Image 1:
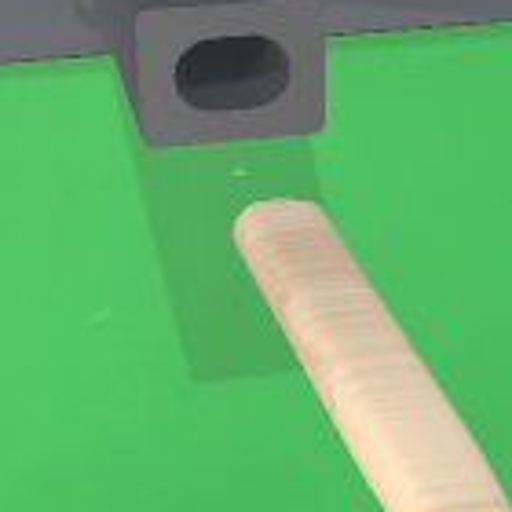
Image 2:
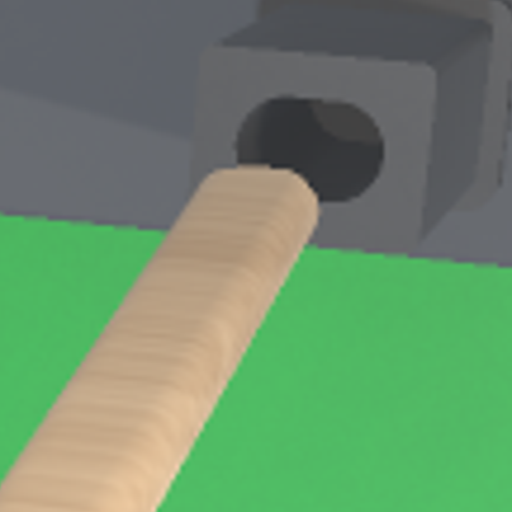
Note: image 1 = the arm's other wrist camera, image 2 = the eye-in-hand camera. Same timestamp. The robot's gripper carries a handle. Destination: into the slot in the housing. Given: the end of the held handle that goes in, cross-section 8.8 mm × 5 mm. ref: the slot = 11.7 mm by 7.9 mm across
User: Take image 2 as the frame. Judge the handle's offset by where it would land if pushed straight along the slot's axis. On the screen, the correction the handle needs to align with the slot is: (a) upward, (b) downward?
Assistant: (b) downward
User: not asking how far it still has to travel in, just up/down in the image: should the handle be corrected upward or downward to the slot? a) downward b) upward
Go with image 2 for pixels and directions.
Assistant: a
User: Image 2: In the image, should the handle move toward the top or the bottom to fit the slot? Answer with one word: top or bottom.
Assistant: bottom
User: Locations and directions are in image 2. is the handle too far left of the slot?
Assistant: no
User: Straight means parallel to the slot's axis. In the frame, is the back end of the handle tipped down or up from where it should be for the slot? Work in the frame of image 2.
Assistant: down
